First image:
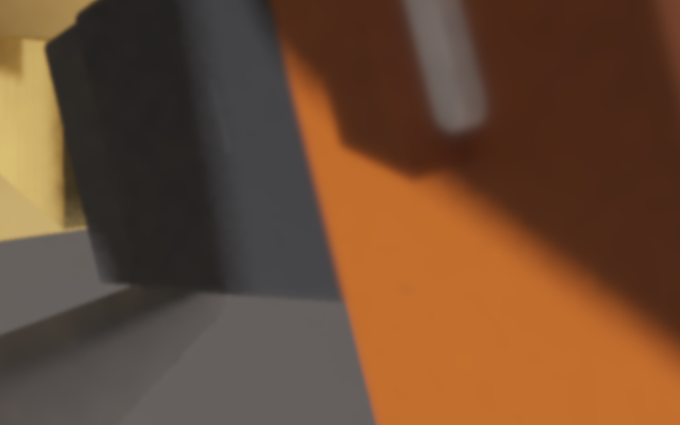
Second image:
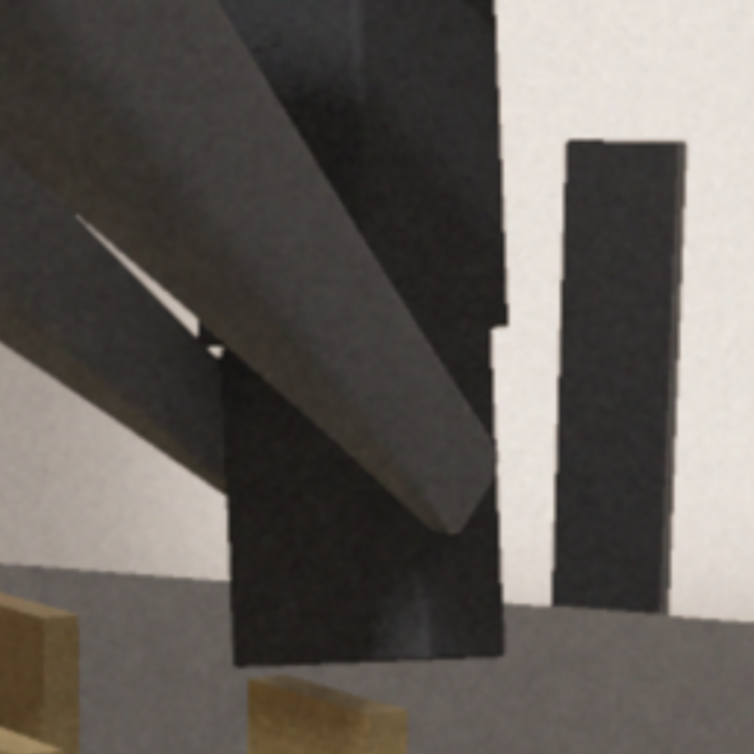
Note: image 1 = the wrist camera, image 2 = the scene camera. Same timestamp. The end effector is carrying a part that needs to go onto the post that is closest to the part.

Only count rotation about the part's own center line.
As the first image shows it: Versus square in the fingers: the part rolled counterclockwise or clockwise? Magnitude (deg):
Counterclockwise, 9 deg
